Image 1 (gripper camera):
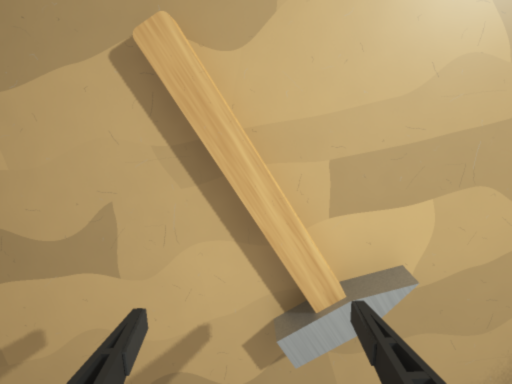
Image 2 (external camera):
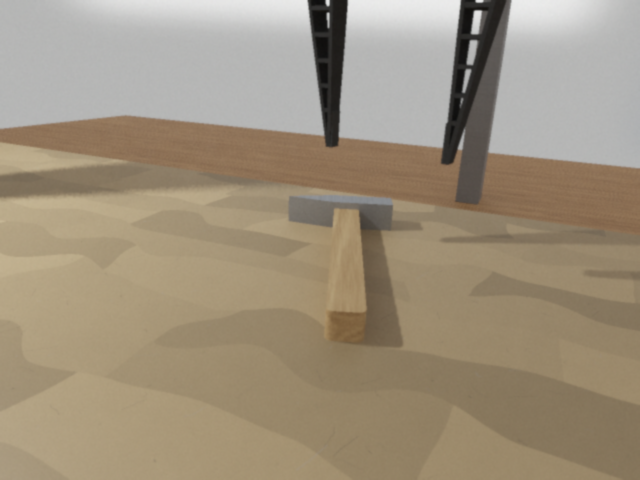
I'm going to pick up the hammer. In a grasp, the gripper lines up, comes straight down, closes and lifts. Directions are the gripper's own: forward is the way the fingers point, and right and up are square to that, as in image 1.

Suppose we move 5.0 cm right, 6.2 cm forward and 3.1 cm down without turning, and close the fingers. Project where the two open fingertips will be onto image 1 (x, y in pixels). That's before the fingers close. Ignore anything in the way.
(270, 296) and (403, 292)

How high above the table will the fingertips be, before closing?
0.6 cm

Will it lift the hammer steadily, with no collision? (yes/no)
yes
